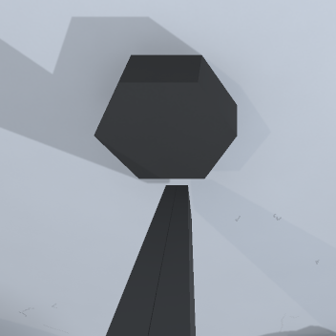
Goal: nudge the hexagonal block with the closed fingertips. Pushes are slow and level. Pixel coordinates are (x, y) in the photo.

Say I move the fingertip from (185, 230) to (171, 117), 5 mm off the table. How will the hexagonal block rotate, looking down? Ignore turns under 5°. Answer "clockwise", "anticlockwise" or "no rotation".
no rotation
